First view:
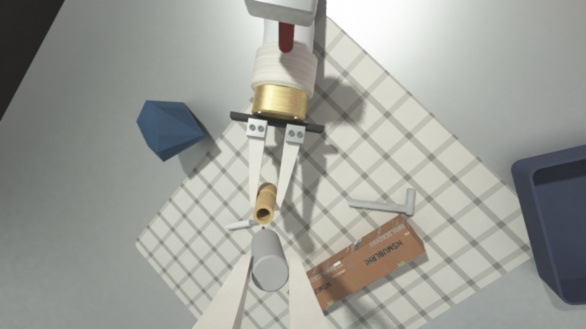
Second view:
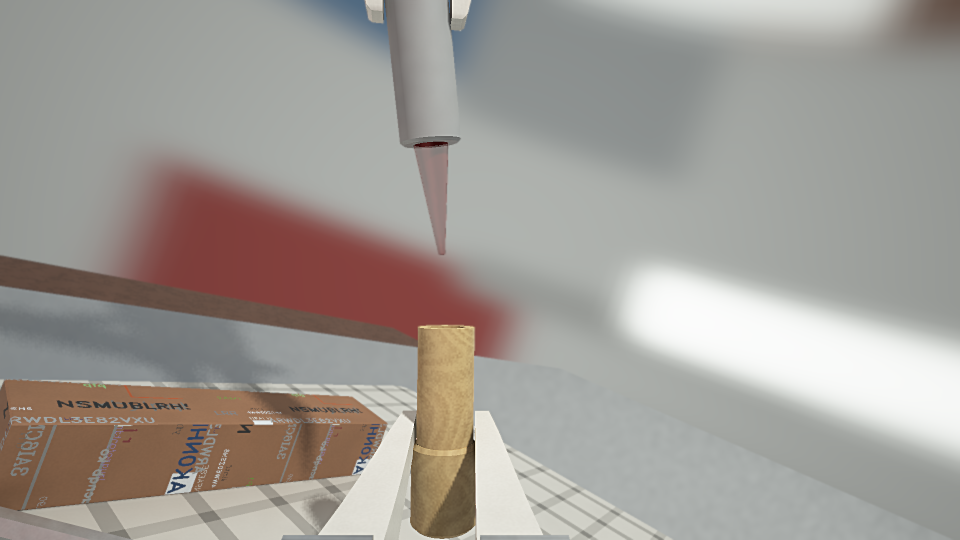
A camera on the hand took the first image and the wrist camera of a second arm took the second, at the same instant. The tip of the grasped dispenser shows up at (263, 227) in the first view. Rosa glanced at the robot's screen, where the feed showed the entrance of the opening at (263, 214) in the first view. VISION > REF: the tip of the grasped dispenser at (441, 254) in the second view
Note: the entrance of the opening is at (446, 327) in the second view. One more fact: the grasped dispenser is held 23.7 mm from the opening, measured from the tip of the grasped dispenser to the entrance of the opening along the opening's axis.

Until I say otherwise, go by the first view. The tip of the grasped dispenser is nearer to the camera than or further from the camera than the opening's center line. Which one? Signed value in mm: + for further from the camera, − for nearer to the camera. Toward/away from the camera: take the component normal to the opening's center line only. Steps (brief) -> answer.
The first view: tip at (263, 227), opening at (263, 214)
The second view: tip at (441, 254), opening at (446, 327)
Let g be the gap along the axis, d the offset away from the first view's camera, and s the offset to the right in the first view
s ≈ 1.8 mm
In the first view it looks 9.9 mm out along the axis: 0.41 g + 0.91 d - 0.01 s = 9.9
In the second view it looks 23.7 mm out along the axis: 1.0 g + 0.07 d + 0.01 s = 23.7
Solving: g = 23.7 mm, d = 0.2 mm
Final answer: +0.2
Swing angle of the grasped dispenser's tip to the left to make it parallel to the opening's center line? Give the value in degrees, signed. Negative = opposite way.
-5
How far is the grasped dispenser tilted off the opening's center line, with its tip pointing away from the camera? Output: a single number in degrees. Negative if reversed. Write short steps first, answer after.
If it were straight, the grasped dispenser would be seen about 26° from end-on
It's seen about 16° from end-on
Its back end leans 26 - 16 = 10° nearer to the camera, so its tip points further from the camera
Final answer: +10
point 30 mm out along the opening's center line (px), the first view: (260, 230)
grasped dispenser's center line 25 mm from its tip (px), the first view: (264, 237)
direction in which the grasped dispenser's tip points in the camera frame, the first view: [-0.15, -0.07, 0.99]
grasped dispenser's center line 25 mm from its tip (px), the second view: (434, 177)
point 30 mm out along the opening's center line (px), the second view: (447, 235)
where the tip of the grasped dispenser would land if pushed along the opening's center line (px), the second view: (440, 326)
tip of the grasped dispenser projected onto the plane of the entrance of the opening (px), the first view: (265, 215)
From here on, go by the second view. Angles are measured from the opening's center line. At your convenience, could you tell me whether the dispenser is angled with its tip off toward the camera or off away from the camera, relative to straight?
Away
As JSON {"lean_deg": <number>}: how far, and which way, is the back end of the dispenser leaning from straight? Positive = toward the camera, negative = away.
{"lean_deg": 10}
